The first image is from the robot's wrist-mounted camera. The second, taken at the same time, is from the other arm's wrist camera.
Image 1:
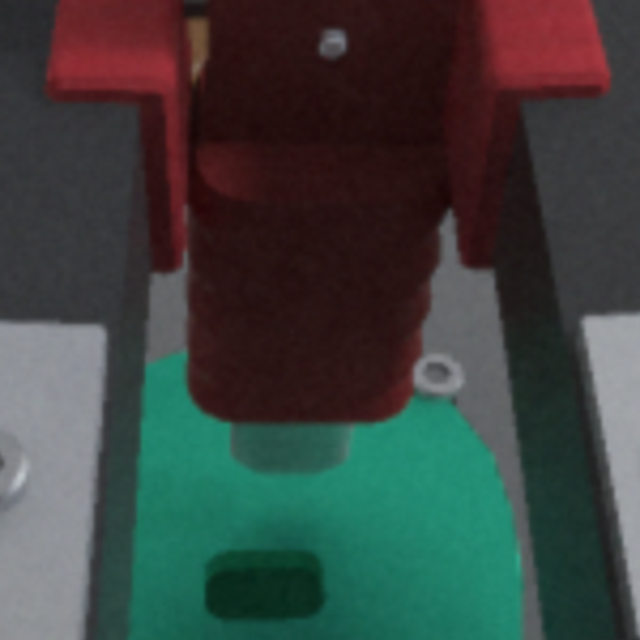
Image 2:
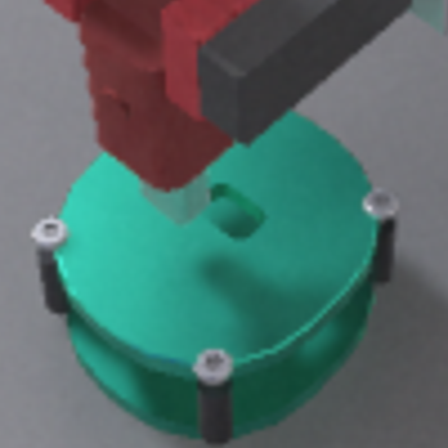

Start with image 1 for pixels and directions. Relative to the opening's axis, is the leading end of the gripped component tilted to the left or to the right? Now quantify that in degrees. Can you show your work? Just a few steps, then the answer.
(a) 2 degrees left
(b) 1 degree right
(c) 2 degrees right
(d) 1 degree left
Leading end at [287, 452]
30 mm back along its center line: [309, 234]
If it were straight, that would be at [294, 240]
The difference has a component of 14.6 px to the right
At about 14.56 px/mm, that's 14.6 / 14.56 = 1.0 mm
Its upper end leans asin(1.0 / 30) = 2° that way, so its leading end points to the left
Answer: a

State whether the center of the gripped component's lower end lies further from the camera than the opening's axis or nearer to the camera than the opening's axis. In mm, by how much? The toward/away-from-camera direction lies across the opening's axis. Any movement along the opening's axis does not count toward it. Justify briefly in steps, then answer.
Image 1: leading end at [287, 452], opening at [264, 584]
Image 2: leading end at [177, 206], opening at [230, 211]
Let g be the gap along the axis, d the offset away from image 1's camera, and s the offset to the right in image 1
s ≈ 1.7 mm
In image 1 it looks 11.6 mm out along the axis: 0.41 g + 0.91 d - 0.01 s = 11.6
In image 2 it looks 0.9 mm out along the axis: 0.57 g - 0.56 d + 0.6 s = 0.9
Solving: g = 8.5 mm, d = 8.9 mm
Answer: 8.9 mm further

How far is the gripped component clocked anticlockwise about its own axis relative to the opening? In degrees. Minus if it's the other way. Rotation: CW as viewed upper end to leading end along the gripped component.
-1
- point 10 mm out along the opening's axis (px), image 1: [264, 535]
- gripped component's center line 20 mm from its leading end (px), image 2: [166, 120]
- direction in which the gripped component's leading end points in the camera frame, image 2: [0.04, 0.70, 0.71]
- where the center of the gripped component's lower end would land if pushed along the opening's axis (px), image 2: [179, 240]
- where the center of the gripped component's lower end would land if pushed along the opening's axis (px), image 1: [286, 498]

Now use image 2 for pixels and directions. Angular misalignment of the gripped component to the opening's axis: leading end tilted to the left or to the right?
right

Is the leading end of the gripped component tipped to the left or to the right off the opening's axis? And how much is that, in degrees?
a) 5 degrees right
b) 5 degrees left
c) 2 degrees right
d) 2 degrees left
c
